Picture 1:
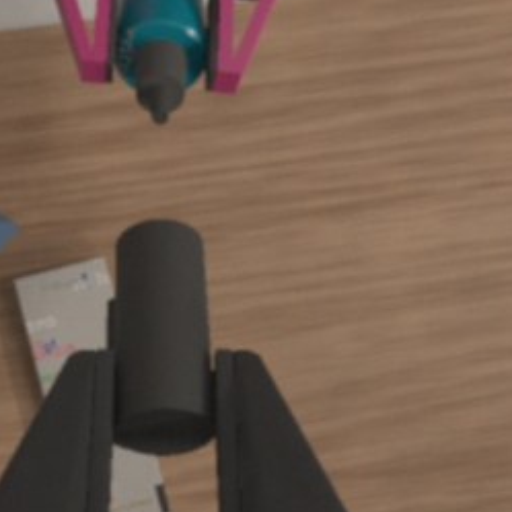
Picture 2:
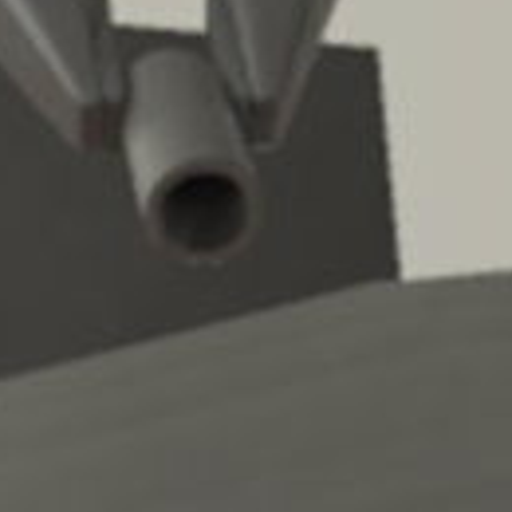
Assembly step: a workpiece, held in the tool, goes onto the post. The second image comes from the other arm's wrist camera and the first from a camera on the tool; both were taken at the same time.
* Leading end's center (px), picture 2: (204, 212)
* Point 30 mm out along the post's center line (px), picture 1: (159, 260)
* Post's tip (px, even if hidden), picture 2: (236, 337)
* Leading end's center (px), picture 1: (159, 245)
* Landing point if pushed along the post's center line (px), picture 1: (160, 131)
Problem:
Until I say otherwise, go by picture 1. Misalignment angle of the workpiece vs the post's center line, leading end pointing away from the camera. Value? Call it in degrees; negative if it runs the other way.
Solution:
-5
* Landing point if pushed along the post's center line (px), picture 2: (234, 361)
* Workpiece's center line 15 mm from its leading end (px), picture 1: (162, 335)
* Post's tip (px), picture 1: (160, 118)
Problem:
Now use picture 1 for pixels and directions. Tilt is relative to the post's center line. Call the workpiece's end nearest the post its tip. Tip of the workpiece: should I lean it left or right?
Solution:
Right.
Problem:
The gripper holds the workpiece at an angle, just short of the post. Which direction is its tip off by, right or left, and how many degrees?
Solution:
Left, 2 degrees
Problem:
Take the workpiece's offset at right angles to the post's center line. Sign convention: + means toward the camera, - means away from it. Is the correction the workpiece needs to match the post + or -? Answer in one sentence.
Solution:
The correction is +.
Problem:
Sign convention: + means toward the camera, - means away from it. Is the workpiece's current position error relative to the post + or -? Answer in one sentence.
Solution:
The error is -.
